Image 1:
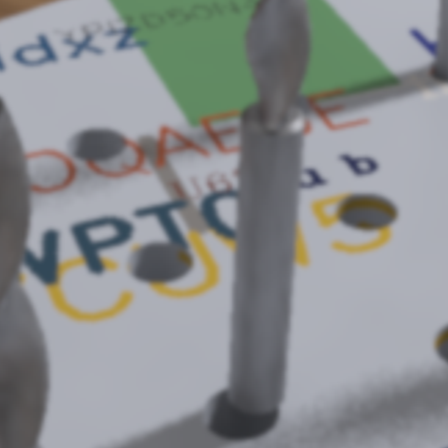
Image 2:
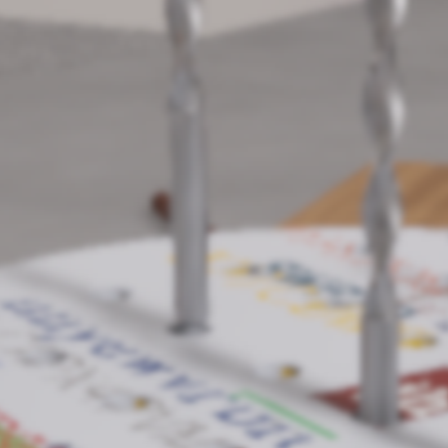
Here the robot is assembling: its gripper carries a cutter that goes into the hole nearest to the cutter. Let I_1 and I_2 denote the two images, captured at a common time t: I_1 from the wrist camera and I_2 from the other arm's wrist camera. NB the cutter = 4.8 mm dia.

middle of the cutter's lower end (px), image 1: (256, 397)
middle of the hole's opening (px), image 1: (241, 412)
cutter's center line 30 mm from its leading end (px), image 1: (274, 94)
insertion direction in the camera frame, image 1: [-0.05, 0.85, 0.52]
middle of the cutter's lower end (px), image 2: (192, 321)
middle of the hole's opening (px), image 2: (189, 329)
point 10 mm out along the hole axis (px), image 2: (186, 255)
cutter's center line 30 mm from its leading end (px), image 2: (185, 90)
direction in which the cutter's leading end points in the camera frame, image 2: [0.01, 0.88, 0.48]
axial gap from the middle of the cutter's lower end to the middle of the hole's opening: 0.001 m
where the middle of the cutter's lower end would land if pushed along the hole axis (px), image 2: (192, 331)
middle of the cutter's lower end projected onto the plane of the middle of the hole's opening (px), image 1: (256, 410)

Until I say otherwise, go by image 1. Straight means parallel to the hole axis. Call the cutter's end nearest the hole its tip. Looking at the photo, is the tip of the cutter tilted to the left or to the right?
To the left.

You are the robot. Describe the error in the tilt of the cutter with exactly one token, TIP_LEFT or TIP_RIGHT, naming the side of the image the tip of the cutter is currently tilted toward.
TIP_LEFT

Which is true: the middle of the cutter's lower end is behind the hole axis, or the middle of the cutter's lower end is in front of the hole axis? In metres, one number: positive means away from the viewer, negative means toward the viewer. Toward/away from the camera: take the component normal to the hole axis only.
0.000

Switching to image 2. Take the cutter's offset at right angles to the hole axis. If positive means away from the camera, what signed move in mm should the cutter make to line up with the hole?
+1 mm

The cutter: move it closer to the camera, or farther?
Farther
